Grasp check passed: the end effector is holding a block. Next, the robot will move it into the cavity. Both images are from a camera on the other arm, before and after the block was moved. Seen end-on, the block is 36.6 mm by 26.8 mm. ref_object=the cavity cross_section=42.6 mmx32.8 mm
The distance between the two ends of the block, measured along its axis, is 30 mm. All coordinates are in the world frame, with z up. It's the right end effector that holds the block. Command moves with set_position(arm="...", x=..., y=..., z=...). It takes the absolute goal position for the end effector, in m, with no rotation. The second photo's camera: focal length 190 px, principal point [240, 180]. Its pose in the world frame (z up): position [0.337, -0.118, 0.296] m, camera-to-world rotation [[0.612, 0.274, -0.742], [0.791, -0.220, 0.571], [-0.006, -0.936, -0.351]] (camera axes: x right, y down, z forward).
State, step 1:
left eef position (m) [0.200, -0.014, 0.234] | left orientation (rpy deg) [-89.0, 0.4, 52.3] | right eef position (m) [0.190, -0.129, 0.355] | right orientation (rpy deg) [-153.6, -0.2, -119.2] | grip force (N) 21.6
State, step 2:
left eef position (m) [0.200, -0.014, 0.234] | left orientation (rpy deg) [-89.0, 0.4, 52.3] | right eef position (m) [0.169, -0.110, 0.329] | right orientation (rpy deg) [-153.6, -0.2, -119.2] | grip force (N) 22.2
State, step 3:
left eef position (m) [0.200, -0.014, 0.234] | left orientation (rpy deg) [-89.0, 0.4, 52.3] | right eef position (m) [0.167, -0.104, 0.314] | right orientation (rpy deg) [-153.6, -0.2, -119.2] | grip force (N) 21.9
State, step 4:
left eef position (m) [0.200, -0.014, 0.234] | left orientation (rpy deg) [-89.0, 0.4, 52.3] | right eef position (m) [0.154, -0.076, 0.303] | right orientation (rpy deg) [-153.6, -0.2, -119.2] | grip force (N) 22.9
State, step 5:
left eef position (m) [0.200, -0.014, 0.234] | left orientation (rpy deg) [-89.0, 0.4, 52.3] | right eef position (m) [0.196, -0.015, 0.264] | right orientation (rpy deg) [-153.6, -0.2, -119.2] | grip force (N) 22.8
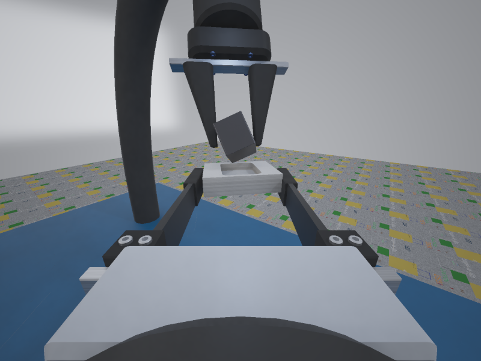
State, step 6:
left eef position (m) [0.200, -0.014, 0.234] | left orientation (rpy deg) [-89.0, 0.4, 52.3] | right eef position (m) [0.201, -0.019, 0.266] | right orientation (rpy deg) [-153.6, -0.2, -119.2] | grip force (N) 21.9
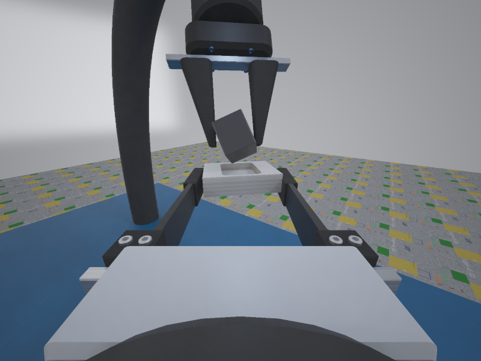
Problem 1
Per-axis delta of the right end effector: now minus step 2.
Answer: [0.032, 0.091, -0.063]
